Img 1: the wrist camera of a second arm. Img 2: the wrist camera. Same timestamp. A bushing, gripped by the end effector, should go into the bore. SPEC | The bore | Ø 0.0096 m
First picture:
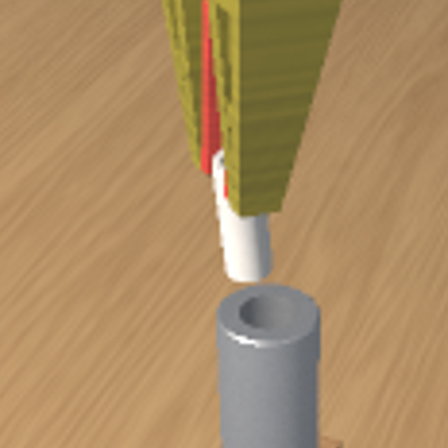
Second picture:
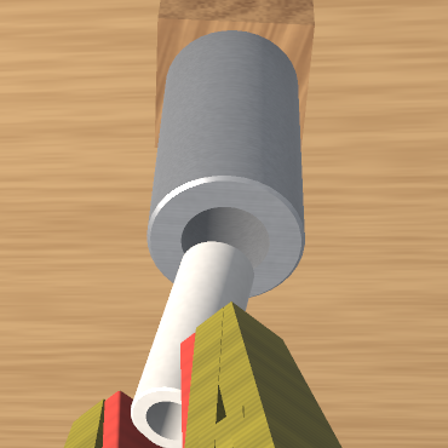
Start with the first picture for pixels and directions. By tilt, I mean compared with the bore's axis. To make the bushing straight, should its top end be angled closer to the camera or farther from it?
It should be angled farther from the camera.
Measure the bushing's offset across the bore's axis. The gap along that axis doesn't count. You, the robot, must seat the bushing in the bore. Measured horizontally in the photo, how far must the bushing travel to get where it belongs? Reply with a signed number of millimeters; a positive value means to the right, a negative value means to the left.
+2.9 mm
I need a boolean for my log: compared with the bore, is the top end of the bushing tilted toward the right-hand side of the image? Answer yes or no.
no
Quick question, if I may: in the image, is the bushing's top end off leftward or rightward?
It is off 4° leftward.
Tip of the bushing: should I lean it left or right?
Left.
